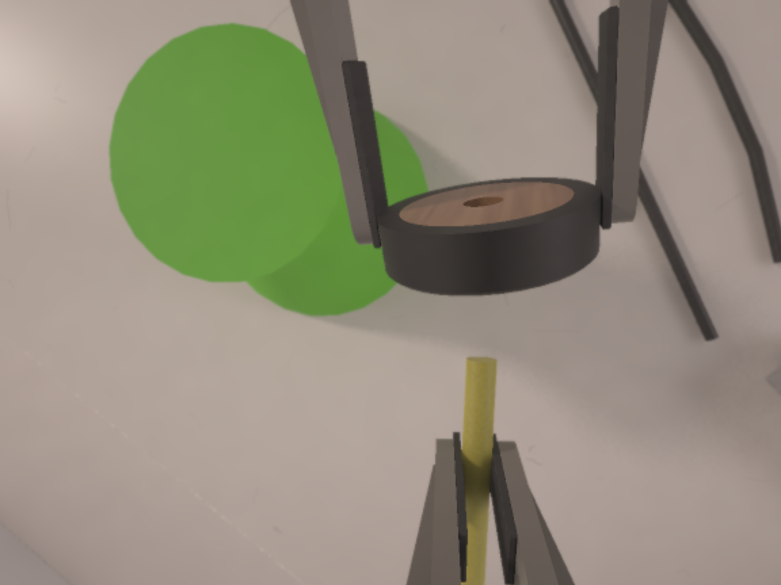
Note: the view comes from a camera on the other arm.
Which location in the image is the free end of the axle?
(481, 359)

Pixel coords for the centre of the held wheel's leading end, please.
(487, 256)

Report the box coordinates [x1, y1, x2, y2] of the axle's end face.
[466, 356, 497, 362]

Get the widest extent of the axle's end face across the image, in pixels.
31

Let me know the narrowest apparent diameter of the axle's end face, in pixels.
5

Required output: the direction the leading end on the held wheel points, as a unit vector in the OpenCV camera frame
[0.16, 0.89, 0.42]

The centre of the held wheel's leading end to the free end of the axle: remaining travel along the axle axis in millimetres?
20.5 mm

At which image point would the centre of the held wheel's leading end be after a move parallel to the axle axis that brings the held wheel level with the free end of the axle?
(481, 362)

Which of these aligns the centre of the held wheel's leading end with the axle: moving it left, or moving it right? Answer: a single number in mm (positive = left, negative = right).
0.0

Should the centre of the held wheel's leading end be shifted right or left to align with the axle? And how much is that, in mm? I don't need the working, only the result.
0.0 mm

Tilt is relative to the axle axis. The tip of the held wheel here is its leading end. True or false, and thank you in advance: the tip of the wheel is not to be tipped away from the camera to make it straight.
True

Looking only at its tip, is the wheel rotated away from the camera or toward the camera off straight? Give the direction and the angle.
Away from the camera, 20.2°

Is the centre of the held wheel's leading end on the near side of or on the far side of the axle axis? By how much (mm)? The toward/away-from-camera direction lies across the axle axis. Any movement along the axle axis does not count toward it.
3.5 mm to the near side

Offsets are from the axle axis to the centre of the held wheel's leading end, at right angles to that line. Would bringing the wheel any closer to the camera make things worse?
Yes

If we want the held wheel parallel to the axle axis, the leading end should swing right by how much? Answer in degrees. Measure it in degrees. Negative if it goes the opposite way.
-6.8

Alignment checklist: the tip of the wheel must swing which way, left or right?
left
